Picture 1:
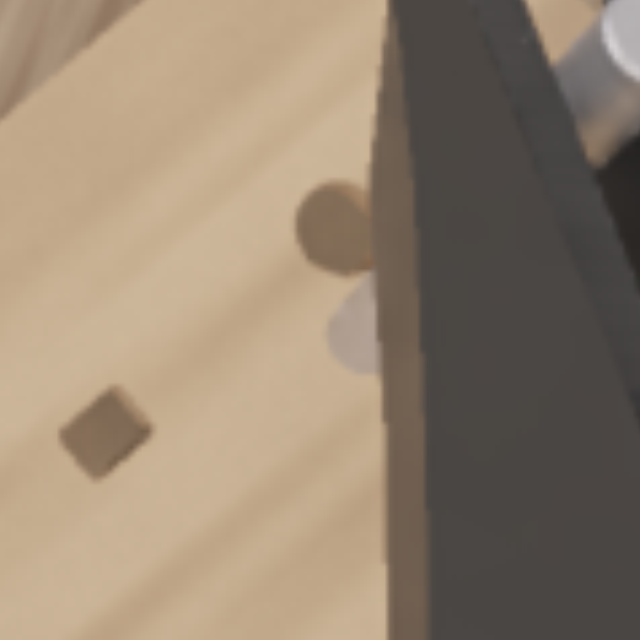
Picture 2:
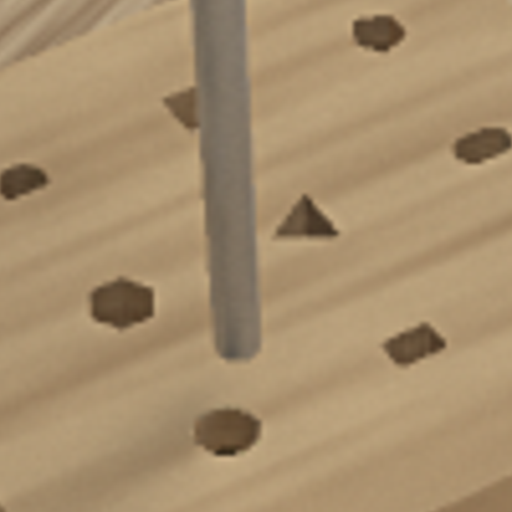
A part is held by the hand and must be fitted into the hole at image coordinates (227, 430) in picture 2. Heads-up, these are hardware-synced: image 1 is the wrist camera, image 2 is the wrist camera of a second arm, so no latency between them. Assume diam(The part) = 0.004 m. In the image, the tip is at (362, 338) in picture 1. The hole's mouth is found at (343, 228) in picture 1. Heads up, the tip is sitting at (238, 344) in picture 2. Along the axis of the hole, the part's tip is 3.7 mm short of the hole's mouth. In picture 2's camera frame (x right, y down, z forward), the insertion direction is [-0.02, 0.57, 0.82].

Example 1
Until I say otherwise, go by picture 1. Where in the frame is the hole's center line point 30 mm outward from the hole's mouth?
(464, 188)
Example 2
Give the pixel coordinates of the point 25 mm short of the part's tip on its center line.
(446, 252)
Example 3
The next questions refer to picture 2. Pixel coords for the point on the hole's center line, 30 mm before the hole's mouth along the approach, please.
(209, 154)
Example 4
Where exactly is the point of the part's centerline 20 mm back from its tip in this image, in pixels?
(228, 186)
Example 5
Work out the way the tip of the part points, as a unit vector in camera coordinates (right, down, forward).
[-0.03, 0.45, 0.89]
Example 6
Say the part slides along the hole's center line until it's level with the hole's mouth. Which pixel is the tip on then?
(239, 376)
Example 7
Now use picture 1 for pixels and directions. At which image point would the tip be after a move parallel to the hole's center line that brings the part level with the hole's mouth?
(349, 341)
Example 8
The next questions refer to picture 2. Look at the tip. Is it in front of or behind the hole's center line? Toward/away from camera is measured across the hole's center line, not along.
behind
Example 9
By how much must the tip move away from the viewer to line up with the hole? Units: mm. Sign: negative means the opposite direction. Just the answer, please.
-6.1
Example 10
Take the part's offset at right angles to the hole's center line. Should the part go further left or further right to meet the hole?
left
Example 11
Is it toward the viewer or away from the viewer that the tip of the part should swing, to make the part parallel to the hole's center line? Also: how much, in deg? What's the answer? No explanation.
toward, 8 degrees
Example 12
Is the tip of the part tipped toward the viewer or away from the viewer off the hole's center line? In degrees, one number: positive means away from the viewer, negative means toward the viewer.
8
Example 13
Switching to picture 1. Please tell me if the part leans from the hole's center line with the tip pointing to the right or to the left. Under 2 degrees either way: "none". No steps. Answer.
none
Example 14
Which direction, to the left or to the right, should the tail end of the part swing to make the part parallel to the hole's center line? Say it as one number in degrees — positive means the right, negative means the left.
1
